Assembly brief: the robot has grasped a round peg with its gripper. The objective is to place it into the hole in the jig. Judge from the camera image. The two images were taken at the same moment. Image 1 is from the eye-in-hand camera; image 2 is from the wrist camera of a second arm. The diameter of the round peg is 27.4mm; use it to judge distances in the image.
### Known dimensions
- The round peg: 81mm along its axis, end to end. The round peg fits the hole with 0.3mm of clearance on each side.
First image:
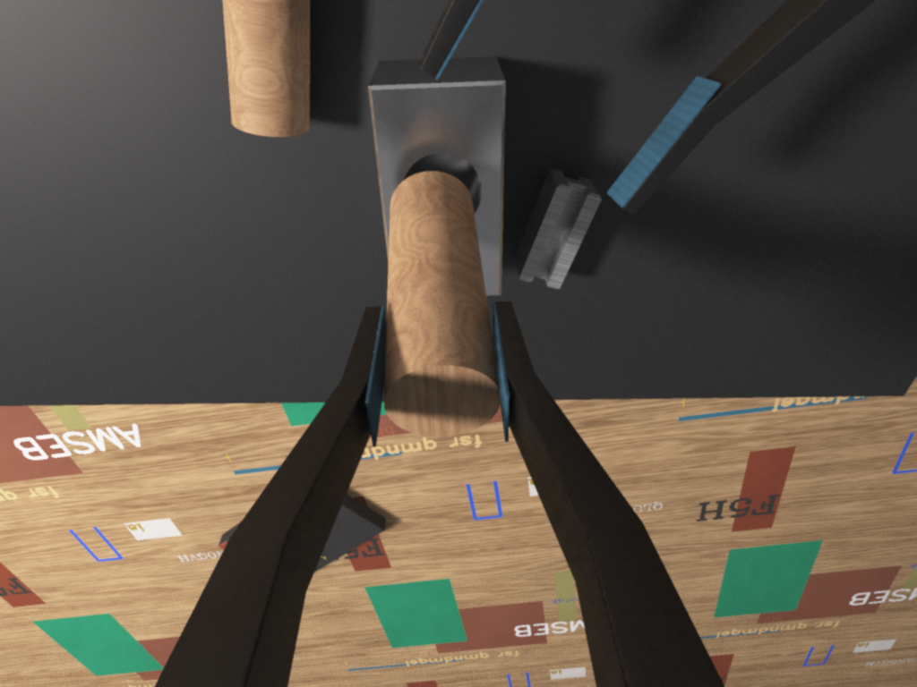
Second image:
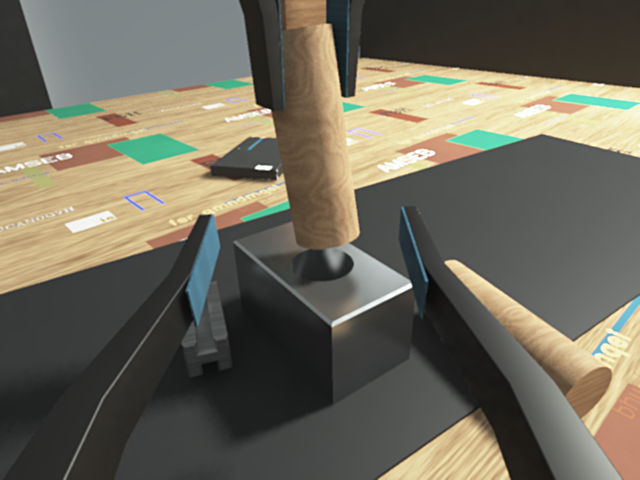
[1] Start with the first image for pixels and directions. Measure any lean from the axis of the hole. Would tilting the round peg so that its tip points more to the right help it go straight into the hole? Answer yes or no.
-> yes
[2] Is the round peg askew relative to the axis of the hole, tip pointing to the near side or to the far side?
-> Near side
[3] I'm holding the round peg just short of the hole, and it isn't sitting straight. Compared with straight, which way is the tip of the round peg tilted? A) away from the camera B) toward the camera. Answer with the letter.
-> B
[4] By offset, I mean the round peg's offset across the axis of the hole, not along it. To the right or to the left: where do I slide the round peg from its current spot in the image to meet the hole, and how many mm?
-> To the right, 3 mm
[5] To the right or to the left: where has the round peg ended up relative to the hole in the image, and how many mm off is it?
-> To the left, 3 mm
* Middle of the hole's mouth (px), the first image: [442, 192]
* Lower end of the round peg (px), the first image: [431, 208]
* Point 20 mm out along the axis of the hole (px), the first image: [442, 216]
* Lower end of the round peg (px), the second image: [327, 236]
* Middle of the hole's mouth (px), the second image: [322, 263]
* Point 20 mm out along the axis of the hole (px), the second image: [321, 222]
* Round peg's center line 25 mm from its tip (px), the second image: [318, 179]
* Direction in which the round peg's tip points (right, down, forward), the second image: [0.16, 0.92, 0.37]
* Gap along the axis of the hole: 12 mm
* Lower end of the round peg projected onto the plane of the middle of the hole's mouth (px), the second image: [328, 260]
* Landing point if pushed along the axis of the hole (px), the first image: [432, 194]
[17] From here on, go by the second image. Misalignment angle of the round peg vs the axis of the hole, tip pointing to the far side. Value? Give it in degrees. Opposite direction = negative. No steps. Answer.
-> -7.2
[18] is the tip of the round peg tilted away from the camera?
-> no
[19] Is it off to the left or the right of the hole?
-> right
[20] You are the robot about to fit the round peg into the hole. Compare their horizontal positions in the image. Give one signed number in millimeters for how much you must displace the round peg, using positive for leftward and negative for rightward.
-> +3 mm
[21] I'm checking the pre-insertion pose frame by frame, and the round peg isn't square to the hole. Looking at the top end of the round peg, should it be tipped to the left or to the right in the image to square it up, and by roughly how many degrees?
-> To the right, about 7.6°
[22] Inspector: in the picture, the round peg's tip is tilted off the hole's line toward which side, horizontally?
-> Right
